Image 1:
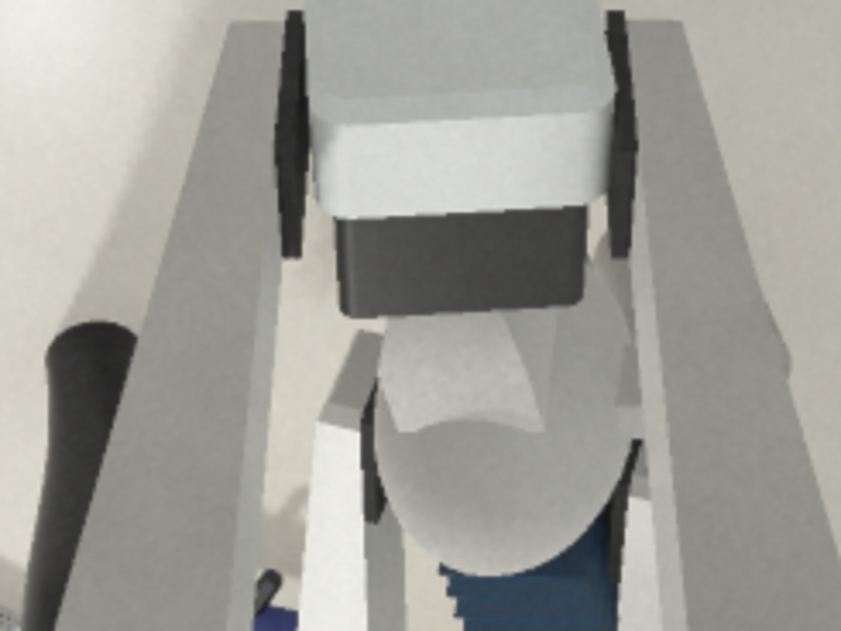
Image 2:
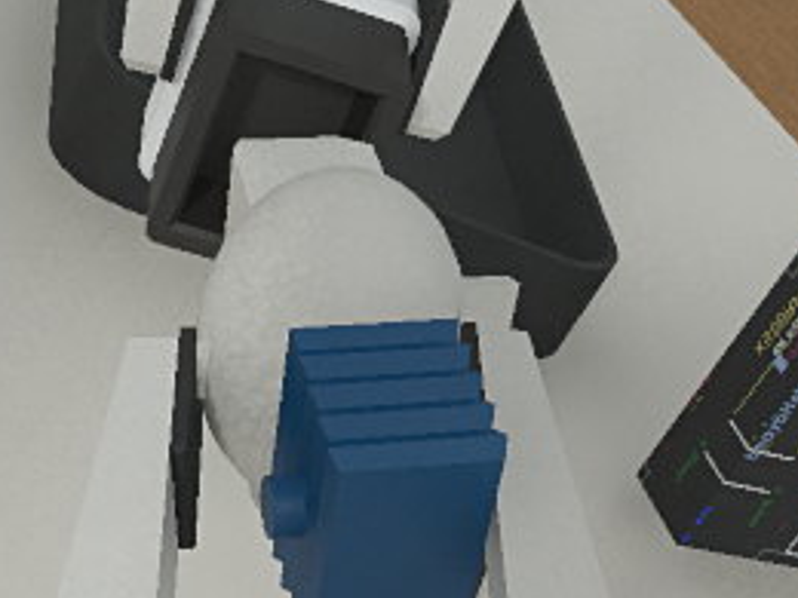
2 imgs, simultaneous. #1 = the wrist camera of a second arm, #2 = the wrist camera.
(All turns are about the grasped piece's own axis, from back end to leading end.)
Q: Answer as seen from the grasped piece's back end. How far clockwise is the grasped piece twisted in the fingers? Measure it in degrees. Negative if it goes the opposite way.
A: 7.1

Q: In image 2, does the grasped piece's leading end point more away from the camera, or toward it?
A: away

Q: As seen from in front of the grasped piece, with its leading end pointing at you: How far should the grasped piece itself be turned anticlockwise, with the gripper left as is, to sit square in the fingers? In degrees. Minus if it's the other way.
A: -7.1

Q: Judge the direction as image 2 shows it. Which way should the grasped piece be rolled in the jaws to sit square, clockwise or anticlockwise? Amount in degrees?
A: anticlockwise, 7.1 deg

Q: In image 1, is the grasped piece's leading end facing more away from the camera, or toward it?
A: toward
